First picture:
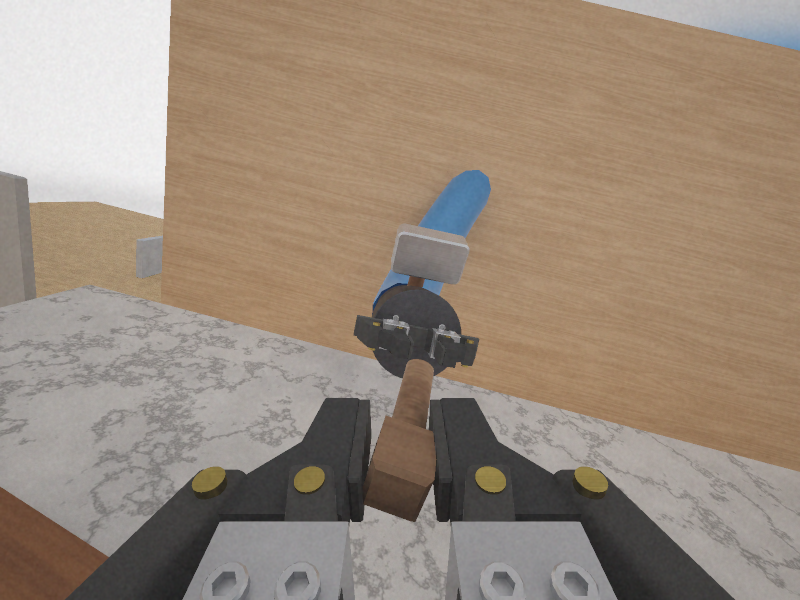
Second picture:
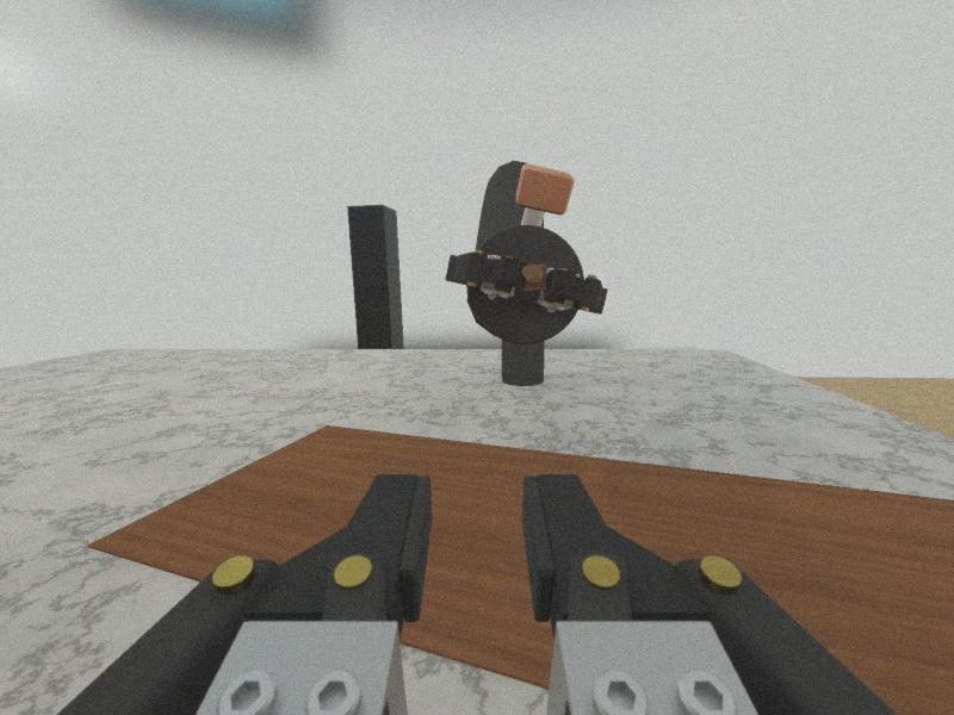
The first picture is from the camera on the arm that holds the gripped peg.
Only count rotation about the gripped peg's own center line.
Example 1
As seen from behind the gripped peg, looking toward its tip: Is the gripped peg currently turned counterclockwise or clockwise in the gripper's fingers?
clockwise
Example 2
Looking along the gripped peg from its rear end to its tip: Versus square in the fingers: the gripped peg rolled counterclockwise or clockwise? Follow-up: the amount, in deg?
16° clockwise
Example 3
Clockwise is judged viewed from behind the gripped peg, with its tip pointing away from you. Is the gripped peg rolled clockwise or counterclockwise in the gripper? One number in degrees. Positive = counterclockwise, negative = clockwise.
-16
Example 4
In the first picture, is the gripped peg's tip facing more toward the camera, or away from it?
away
